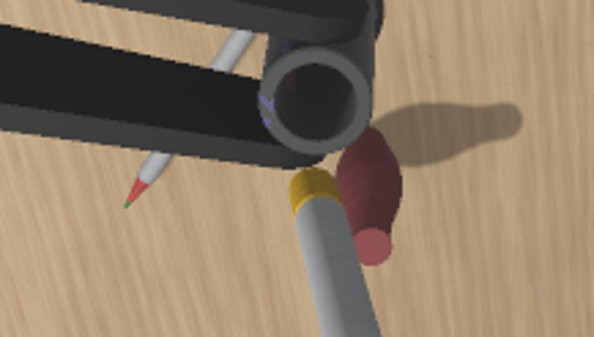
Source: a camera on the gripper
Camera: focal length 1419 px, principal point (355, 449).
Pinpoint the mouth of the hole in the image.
(315, 103)
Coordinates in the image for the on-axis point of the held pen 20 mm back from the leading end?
(330, 256)
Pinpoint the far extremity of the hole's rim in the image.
(312, 140)
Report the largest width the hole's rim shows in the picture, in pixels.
82
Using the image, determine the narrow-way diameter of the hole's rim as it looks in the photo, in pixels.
76
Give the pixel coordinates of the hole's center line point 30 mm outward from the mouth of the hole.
(307, 193)
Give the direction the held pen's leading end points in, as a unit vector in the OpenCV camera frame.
[-0.15, -0.61, 0.78]
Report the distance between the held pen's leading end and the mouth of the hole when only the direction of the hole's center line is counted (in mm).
28.7
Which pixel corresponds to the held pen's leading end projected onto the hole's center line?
(307, 189)
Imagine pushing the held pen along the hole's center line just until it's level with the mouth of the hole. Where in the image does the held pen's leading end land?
(319, 100)
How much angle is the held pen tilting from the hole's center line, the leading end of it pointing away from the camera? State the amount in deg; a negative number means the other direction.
+2
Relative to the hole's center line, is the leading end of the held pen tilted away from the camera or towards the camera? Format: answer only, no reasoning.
away
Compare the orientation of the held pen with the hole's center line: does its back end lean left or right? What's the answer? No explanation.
right
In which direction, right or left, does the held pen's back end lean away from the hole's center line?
right
